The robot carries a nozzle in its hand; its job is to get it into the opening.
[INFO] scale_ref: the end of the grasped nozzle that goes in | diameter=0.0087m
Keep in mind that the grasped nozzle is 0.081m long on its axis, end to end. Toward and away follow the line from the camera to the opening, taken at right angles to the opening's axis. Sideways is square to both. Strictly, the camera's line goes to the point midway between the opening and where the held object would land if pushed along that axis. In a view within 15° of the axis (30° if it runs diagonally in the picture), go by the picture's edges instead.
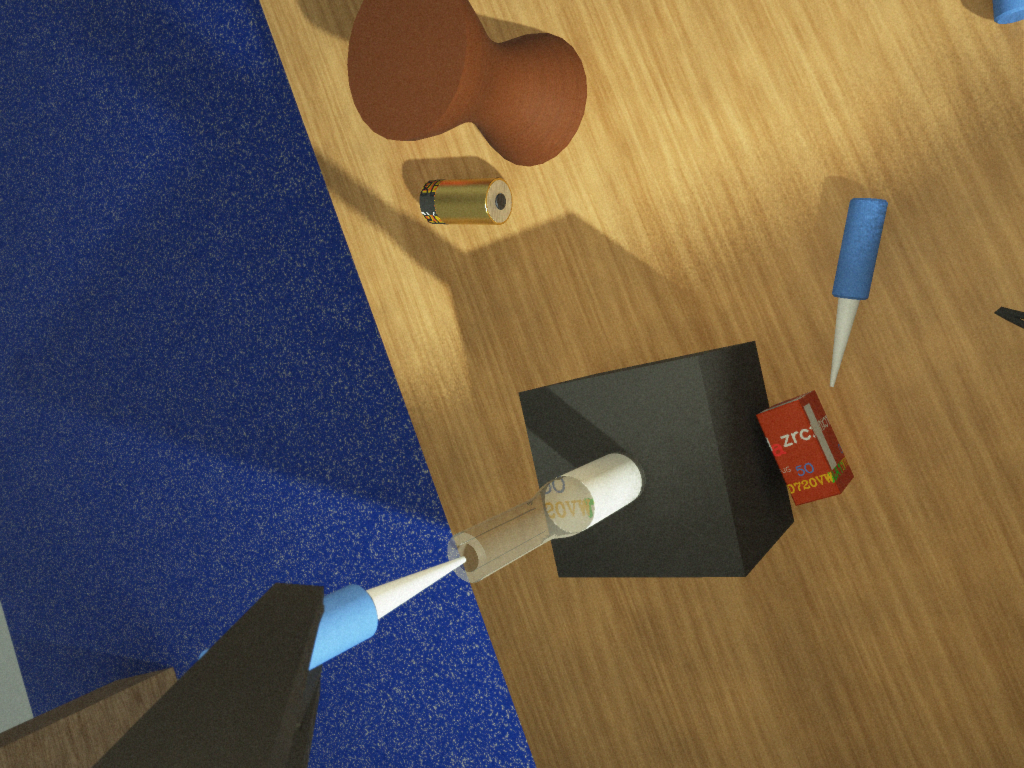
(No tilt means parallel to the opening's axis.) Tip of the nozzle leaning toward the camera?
Yes
